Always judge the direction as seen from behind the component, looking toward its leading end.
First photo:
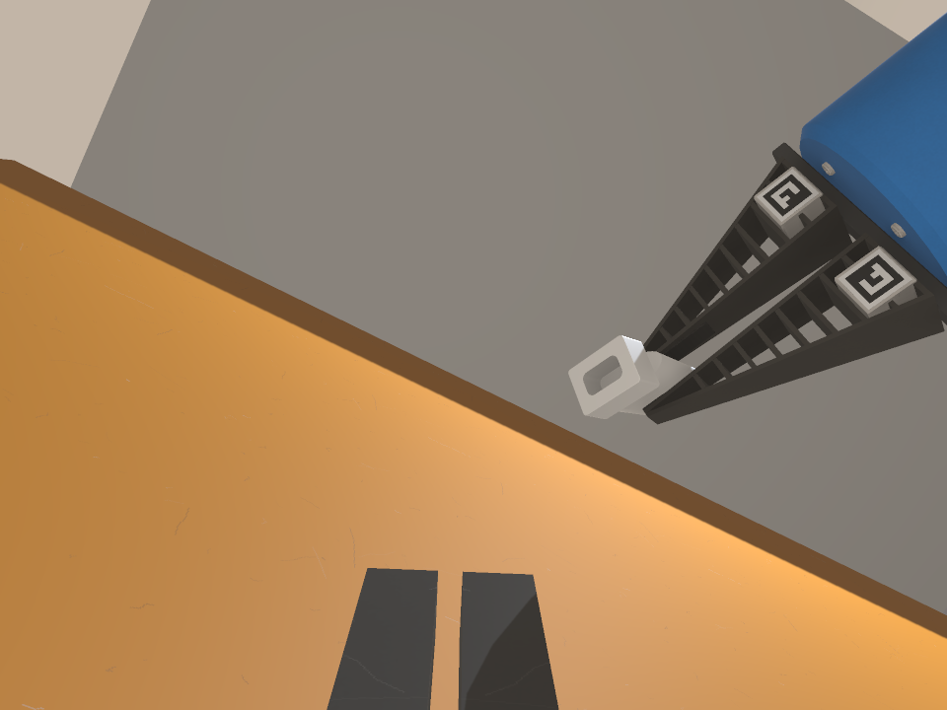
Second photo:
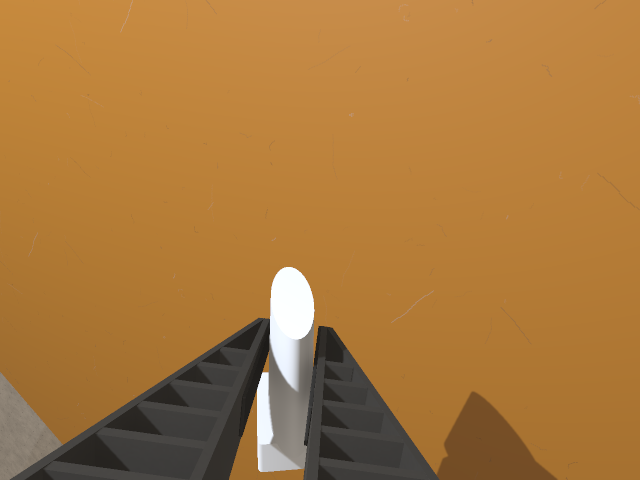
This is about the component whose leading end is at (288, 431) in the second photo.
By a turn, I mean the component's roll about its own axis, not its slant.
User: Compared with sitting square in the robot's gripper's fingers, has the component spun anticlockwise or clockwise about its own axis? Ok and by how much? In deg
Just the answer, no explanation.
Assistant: 12° anticlockwise
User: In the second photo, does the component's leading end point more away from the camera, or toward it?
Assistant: away
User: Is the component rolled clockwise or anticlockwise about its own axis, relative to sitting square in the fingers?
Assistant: anticlockwise
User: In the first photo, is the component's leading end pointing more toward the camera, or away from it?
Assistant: toward
